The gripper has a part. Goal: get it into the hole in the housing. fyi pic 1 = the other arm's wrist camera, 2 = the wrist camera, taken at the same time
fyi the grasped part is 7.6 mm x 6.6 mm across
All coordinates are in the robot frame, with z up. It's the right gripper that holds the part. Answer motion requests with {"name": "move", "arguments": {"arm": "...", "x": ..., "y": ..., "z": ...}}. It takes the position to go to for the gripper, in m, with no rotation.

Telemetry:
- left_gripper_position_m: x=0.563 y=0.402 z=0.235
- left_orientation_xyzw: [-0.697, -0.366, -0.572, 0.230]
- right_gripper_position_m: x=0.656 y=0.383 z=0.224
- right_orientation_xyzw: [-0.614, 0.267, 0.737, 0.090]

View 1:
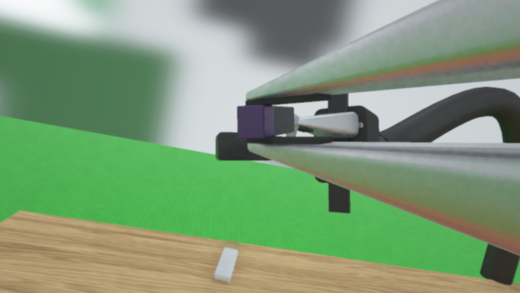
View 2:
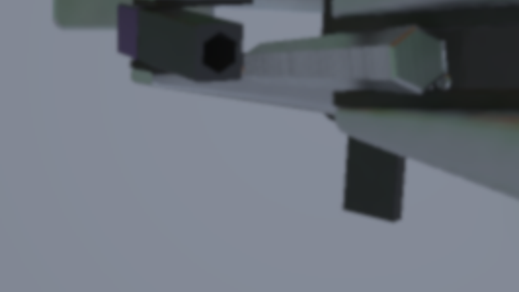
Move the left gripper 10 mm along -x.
{"name": "move", "arguments": {"arm": "left", "x": 0.553, "y": 0.402, "z": 0.235}}
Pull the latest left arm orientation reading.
[-0.697, -0.366, -0.572, 0.230]
